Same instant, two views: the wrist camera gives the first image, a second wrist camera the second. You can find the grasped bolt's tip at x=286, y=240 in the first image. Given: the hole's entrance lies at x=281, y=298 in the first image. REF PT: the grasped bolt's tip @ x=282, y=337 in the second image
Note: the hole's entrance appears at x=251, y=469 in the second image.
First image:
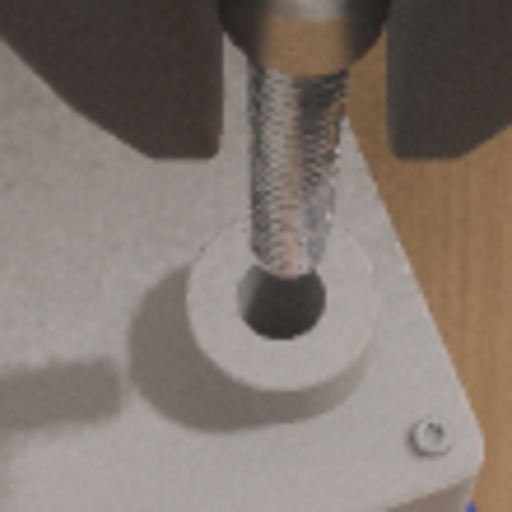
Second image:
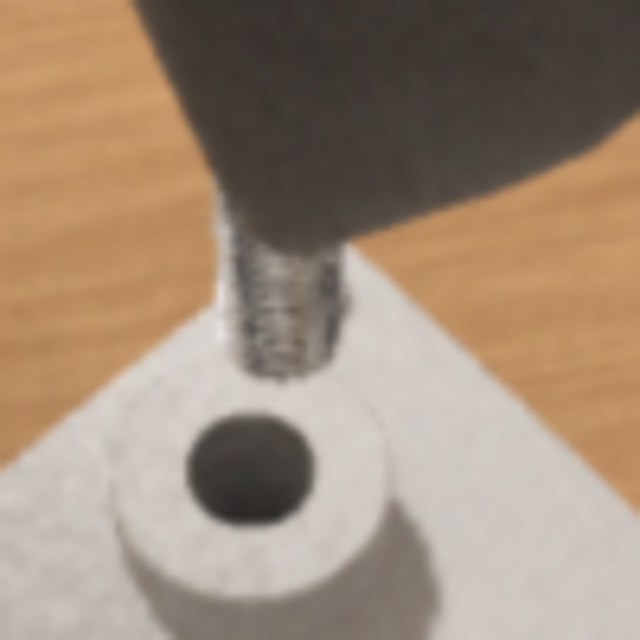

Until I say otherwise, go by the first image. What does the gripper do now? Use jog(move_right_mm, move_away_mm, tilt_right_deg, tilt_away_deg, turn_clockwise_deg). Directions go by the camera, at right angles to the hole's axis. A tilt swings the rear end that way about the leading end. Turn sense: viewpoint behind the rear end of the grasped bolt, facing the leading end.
jog(-0.8, 2.7, -3, 0, 0)
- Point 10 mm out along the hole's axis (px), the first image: x=279, y=249
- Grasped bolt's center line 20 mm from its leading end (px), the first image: x=295, y=110
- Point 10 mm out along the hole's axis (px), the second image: x=249, y=405
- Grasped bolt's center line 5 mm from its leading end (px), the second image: x=281, y=295
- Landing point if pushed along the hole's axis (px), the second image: x=280, y=447
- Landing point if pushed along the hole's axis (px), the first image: x=289, y=321
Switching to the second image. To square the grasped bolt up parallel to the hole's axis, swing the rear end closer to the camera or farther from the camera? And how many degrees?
3 degrees closer
